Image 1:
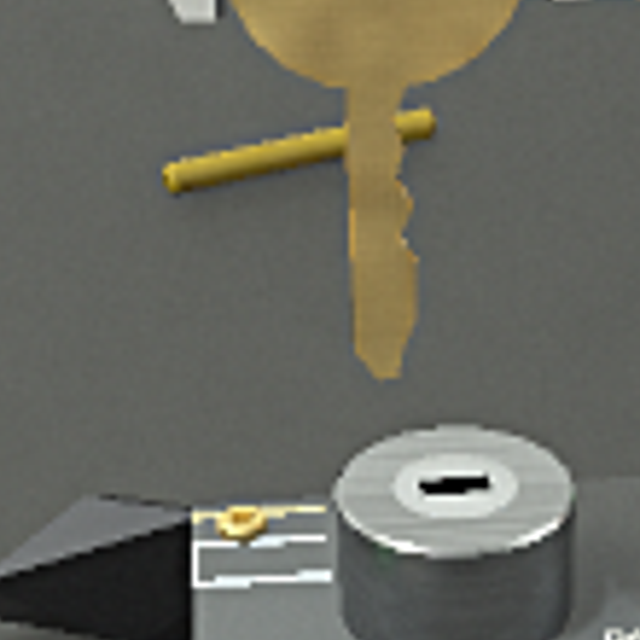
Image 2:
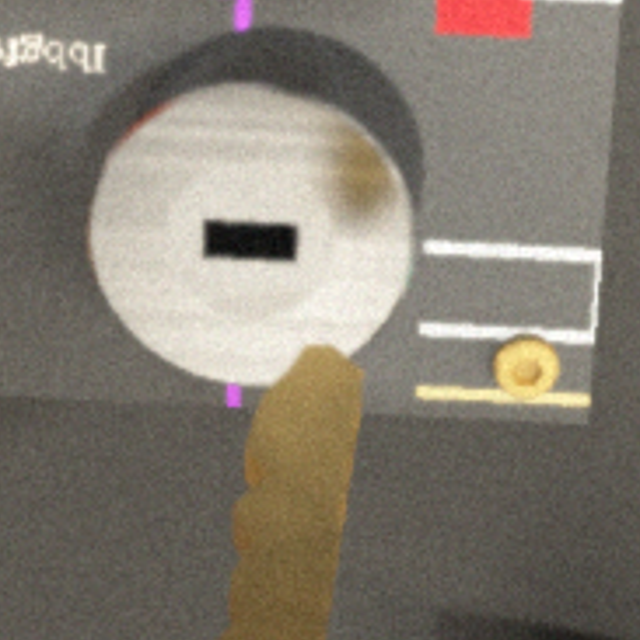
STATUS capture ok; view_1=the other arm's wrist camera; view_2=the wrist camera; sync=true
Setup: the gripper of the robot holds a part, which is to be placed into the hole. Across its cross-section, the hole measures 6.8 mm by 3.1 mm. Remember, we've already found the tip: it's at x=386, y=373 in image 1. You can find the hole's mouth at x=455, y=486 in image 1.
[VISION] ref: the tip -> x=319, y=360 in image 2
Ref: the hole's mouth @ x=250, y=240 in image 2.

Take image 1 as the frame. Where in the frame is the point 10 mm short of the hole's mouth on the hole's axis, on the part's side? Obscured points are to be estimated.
x=455, y=396
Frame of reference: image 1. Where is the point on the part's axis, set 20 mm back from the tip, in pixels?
x=382, y=177
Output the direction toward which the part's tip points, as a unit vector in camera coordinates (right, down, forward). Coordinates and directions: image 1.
[0.03, 0.83, 0.56]
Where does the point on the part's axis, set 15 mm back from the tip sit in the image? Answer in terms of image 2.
x=289, y=500
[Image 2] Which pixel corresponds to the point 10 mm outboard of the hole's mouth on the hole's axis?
x=226, y=307
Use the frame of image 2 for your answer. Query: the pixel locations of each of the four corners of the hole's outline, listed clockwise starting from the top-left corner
x=202, y=218, x=299, y=223, x=297, y=263, x=201, y=258
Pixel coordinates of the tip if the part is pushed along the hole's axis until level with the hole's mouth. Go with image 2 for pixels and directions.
x=336, y=278
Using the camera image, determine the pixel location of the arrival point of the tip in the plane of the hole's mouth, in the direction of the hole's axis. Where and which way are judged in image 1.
x=389, y=476
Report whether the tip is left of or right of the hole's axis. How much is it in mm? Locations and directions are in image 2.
6.7 mm right
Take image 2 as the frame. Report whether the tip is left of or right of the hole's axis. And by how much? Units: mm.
6.7 mm right
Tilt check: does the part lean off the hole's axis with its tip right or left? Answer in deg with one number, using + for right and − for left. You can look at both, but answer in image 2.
0
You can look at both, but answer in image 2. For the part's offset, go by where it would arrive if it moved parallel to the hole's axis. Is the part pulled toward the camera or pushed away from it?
pushed
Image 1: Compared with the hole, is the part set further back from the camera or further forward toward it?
Further back
